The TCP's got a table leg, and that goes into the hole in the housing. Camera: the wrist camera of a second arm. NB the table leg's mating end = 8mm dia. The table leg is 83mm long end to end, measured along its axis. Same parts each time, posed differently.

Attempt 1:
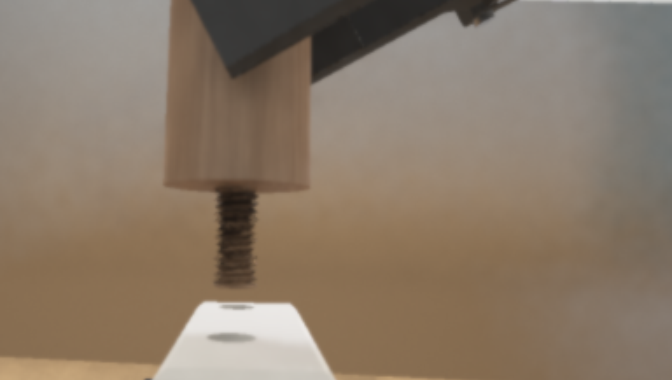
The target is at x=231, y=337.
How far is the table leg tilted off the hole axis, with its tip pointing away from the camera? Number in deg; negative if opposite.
-2
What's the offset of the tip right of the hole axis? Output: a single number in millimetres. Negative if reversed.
+0.4
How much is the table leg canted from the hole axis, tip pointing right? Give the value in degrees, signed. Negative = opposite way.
0
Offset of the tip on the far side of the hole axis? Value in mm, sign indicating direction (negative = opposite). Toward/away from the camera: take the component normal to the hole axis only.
+2.7

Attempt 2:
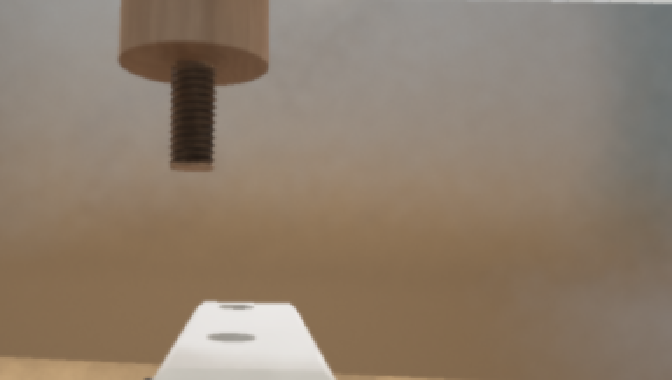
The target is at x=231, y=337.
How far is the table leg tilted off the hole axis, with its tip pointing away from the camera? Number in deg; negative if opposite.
-2
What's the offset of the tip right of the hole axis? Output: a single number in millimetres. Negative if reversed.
-7.3
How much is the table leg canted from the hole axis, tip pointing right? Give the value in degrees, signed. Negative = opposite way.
0
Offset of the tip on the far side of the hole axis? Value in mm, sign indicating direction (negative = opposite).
+2.5

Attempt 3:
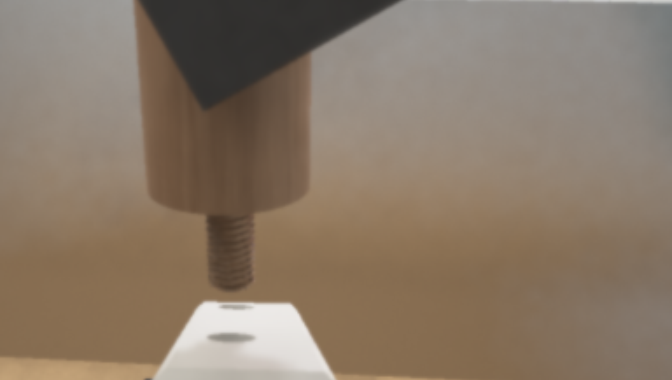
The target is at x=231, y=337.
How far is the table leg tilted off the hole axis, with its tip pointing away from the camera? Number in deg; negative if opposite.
+23
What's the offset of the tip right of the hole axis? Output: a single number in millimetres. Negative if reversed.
-0.2
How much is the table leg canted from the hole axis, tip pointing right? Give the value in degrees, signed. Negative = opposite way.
+3
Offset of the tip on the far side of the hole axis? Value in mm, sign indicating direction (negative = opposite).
0.0

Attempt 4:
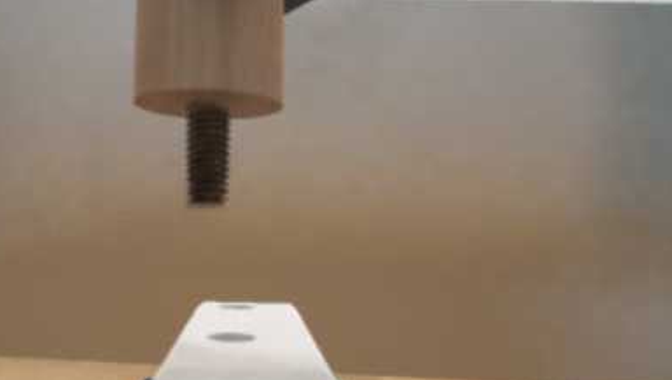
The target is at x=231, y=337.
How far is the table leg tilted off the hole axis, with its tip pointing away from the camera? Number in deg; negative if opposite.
0
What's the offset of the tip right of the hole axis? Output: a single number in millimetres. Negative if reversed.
-4.6
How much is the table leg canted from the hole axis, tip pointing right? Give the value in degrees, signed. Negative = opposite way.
0
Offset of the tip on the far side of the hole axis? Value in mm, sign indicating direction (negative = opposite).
+2.4

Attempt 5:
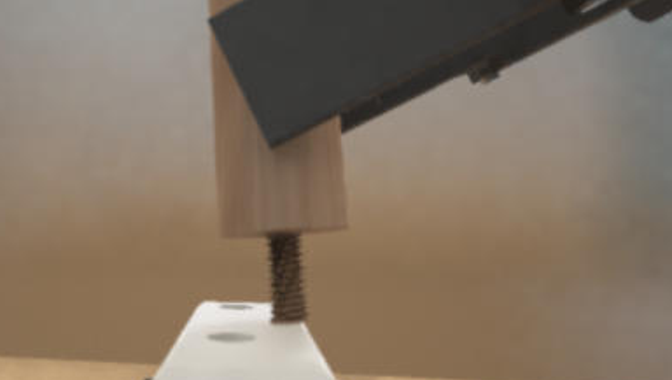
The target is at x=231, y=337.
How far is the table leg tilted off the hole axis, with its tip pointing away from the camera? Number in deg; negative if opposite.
-4
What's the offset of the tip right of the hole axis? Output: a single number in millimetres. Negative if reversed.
+10.5
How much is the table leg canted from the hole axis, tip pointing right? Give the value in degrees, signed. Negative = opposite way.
+5
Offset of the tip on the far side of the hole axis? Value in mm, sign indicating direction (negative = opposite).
+13.8
